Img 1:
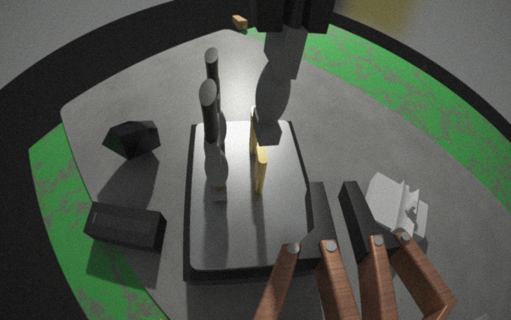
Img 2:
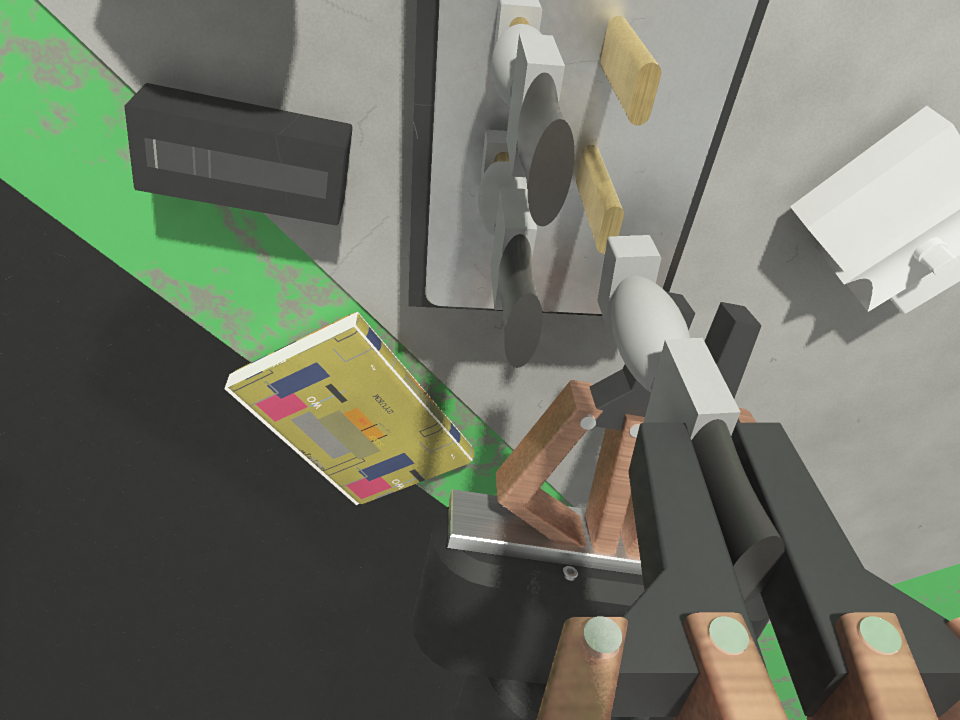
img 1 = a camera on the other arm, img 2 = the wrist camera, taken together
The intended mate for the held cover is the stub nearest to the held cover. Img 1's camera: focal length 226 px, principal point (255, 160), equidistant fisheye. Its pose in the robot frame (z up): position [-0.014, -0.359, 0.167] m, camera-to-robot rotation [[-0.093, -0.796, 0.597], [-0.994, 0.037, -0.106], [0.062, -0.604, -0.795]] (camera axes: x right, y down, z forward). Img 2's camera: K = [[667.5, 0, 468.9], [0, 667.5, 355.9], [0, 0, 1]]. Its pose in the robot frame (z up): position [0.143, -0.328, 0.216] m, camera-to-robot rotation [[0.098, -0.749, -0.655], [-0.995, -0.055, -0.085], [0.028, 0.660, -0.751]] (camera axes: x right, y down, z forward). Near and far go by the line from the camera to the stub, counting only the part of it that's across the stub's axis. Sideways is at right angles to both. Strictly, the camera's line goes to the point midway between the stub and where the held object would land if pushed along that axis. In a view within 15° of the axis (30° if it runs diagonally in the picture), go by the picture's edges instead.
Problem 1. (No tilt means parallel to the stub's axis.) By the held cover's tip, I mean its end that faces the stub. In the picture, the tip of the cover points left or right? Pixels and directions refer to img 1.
left

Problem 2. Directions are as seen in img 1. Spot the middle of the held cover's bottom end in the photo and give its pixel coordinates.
(264, 132)

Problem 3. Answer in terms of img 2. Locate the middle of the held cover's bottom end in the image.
(622, 269)

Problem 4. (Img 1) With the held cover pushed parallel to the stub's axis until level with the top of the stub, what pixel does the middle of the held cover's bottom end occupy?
(261, 153)

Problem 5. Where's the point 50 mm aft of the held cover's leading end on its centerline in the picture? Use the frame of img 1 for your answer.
(284, 33)

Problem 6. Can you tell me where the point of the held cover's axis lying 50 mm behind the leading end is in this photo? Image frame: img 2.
(692, 432)

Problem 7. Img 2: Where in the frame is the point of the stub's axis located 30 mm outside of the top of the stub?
(636, 303)

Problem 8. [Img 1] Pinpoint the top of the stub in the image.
(262, 153)

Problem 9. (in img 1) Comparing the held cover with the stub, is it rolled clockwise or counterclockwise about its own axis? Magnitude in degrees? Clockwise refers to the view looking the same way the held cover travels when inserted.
counterclockwise, 5°

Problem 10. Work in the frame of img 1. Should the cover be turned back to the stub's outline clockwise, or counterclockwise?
clockwise

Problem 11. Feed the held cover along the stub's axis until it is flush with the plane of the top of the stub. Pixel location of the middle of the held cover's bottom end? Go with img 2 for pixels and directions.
(609, 231)

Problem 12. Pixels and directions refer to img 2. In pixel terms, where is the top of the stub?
(610, 230)

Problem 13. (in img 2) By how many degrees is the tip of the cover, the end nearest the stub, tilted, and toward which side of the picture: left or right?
2° to the left

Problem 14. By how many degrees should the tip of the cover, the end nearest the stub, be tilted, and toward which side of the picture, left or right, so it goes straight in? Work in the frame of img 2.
2° to the right
